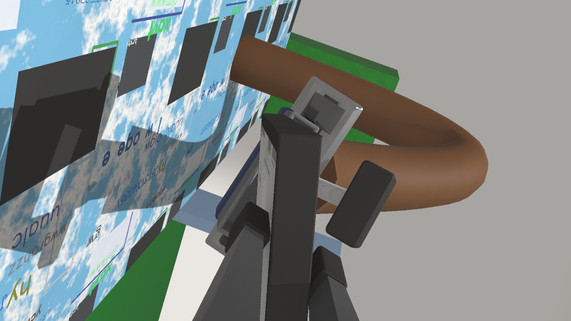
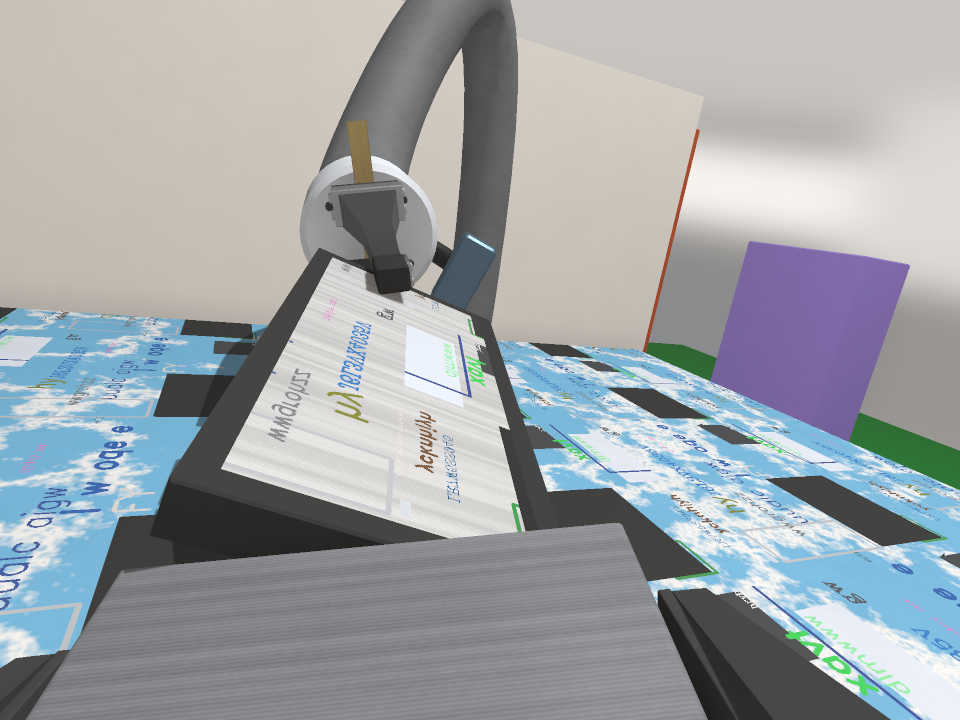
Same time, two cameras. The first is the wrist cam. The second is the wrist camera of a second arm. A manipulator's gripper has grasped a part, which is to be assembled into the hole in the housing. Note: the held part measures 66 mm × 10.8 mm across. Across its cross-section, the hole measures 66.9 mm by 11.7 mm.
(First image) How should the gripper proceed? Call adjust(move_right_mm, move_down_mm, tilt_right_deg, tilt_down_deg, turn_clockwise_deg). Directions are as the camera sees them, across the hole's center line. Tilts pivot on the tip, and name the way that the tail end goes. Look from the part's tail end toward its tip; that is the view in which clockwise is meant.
adjust(-0.1, -0.1, 2, -1, 29)

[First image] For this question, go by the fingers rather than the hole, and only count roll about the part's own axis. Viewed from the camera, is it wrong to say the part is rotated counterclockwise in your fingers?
No

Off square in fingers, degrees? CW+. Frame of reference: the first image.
-29°
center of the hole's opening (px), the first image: (267, 179)
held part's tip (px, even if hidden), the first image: (268, 179)
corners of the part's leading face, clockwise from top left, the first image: (262, 113), (283, 115), (273, 243), (254, 243)
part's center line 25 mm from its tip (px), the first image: (270, 188)
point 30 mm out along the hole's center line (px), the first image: (272, 188)
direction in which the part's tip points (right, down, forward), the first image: [-0.08, -0.13, 0.99]
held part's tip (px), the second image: (384, 571)
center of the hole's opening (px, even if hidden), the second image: (383, 584)
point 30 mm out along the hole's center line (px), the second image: (394, 464)
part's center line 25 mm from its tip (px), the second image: (390, 473)
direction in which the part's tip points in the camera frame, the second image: [0.10, 0.42, -0.90]
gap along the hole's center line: 2 mm
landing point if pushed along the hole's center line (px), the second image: (382, 584)
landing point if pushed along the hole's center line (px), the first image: (268, 179)

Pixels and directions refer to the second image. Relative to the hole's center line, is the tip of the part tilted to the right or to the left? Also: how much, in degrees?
1° right
